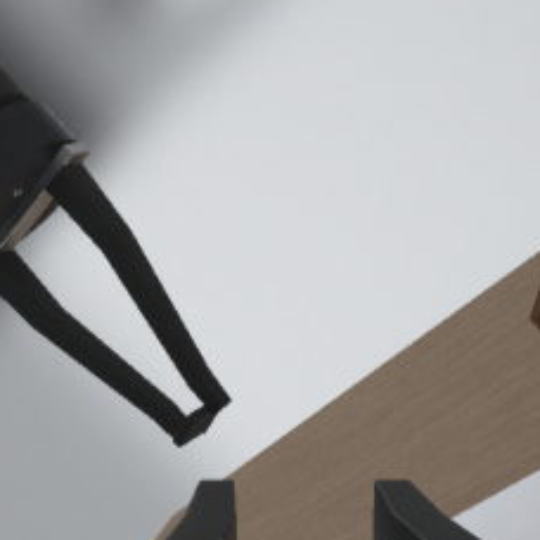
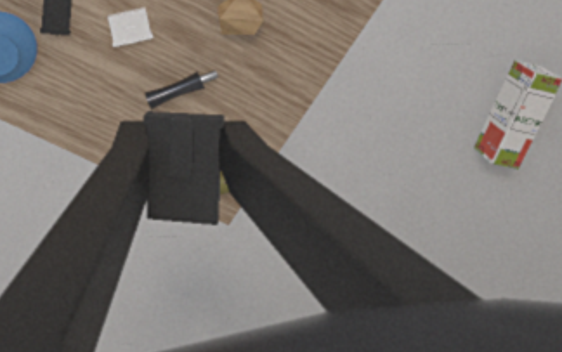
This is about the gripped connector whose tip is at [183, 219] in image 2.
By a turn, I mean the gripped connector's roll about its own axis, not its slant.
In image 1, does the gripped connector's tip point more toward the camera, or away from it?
toward
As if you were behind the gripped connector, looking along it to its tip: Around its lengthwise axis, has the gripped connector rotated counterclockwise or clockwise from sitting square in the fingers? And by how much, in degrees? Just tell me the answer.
clockwise, 14°
